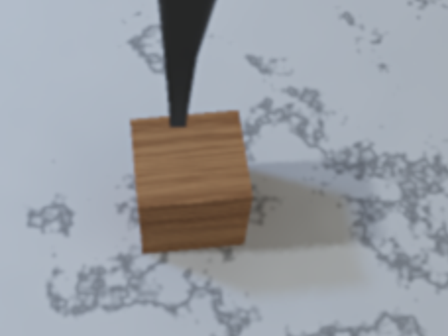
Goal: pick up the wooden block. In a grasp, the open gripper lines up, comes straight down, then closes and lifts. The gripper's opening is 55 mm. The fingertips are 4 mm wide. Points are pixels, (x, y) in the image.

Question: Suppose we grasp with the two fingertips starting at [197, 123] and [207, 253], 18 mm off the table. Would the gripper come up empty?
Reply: No
